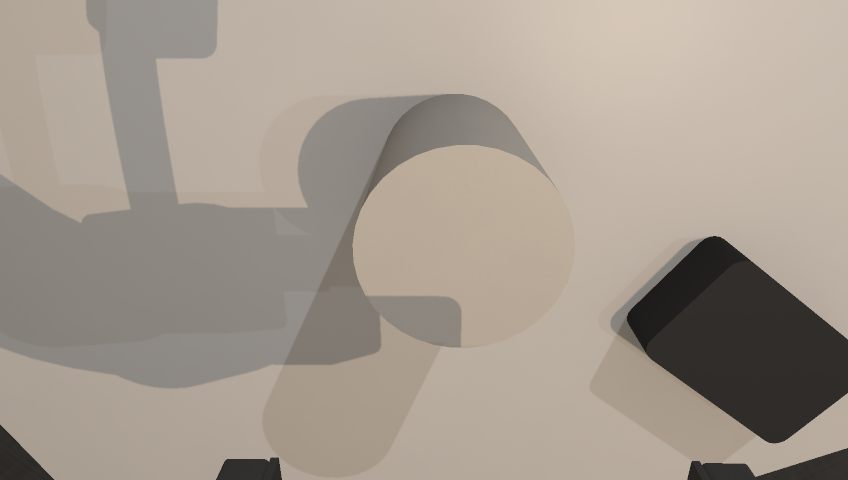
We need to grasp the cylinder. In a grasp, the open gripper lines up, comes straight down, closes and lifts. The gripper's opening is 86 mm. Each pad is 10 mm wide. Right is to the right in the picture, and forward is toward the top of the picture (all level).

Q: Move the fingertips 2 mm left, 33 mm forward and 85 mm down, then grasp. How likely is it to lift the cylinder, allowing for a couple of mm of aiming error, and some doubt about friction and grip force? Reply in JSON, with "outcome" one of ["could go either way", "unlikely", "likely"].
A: {"outcome": "likely"}

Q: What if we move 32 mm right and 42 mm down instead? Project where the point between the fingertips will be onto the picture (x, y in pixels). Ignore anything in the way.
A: (585, 361)

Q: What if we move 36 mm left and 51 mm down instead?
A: (350, 339)

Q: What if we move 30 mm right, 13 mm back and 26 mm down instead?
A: (587, 435)

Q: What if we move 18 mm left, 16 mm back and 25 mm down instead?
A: (405, 446)
